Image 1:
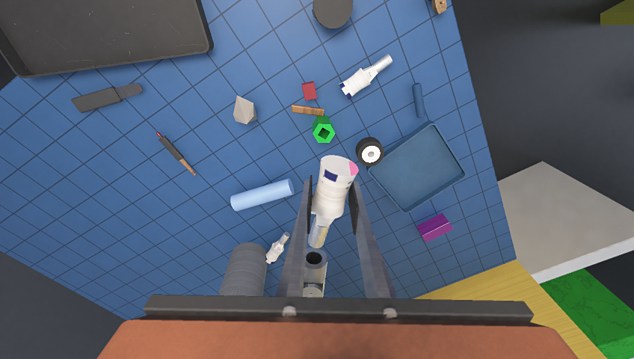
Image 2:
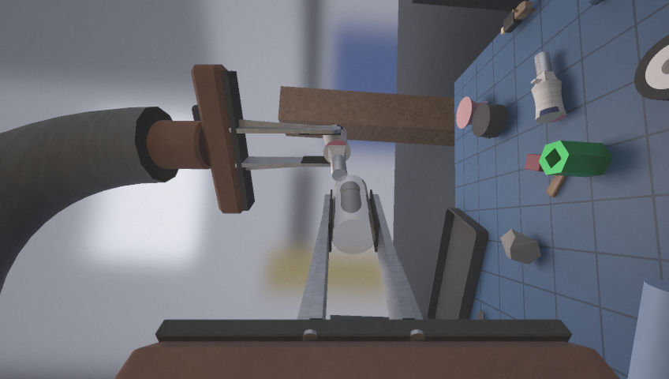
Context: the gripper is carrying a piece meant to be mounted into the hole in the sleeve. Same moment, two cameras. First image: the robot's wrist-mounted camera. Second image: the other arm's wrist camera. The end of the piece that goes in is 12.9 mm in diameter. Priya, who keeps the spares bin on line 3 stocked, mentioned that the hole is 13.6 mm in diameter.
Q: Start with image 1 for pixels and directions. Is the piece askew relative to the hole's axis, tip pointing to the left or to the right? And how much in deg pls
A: Left, 9 deg
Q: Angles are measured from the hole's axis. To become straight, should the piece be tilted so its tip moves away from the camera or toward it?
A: It should be tilted so its tip moves toward the camera.
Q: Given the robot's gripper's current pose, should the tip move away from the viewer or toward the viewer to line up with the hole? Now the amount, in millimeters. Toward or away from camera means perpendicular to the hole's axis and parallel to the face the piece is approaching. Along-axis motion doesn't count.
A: Away, 8 mm
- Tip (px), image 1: (315, 242)
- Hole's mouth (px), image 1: (313, 257)
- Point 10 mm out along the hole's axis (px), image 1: (314, 249)
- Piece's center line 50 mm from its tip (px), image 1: (330, 192)
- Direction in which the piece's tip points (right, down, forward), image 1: [-0.22, 0.82, 0.53]
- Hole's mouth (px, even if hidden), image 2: (350, 190)
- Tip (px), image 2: (339, 175)
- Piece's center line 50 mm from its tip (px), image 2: (336, 146)
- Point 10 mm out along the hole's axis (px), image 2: (349, 183)
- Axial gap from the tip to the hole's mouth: 26 mm
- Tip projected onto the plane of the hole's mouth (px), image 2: (339, 190)
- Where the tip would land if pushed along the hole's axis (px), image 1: (313, 264)
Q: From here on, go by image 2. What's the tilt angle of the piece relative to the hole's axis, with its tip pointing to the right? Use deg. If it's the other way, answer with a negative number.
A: +3
